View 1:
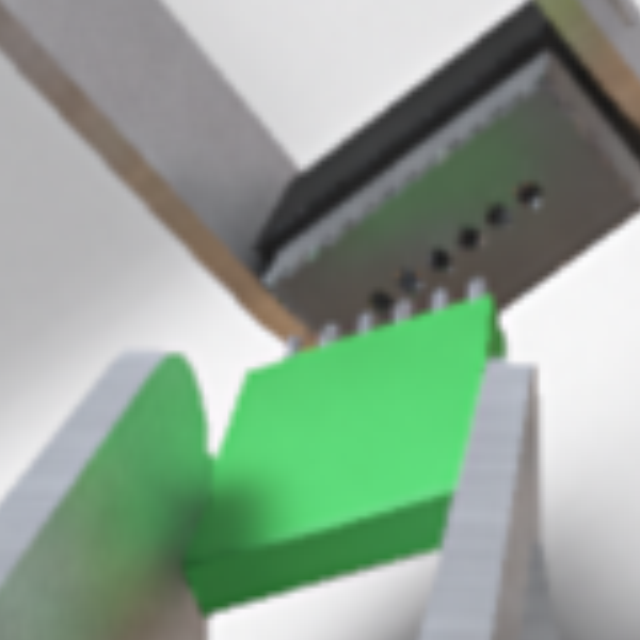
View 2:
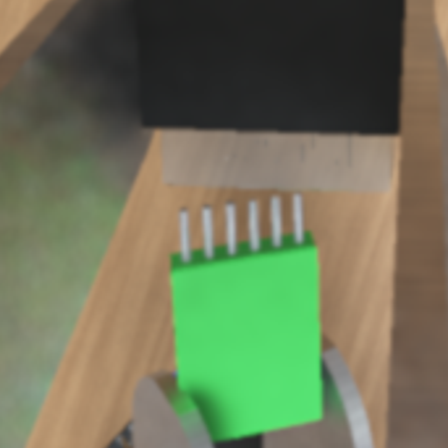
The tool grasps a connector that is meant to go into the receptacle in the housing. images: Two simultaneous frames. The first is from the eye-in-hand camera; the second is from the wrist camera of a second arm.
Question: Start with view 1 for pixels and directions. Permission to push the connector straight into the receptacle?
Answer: Not yet. Swing the connector's back end 3° left and 2° towards the camera, pivoting on its tip. Twist it 20° counterclockwise, as seen from its back end. Move the connector 2.9 mm right and 4.1 mm towards the camera. Then guide it straight in.
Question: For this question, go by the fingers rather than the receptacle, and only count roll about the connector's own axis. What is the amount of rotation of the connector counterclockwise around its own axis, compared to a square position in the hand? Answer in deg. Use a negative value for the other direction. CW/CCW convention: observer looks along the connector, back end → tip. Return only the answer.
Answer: 19
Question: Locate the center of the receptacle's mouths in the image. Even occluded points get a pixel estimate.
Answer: (453, 249)
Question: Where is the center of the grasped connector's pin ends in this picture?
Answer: (386, 314)
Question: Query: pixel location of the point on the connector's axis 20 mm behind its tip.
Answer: (355, 459)
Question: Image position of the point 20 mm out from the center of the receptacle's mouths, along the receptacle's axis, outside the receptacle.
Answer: (421, 363)
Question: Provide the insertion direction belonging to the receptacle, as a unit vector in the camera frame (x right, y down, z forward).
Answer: [0.05, -0.33, 0.94]
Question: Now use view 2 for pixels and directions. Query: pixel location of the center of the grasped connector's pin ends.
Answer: (241, 201)
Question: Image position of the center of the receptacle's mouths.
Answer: (285, 164)
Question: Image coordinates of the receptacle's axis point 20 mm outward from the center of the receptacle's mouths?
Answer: (288, 326)
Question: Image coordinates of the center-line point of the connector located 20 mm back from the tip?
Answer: (248, 352)
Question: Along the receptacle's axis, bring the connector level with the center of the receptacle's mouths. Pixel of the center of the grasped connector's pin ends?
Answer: (240, 163)
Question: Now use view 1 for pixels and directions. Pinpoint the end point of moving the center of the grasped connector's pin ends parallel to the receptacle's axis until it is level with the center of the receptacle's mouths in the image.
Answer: (394, 290)
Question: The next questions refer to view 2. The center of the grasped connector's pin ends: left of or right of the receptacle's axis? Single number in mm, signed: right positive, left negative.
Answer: -4.9
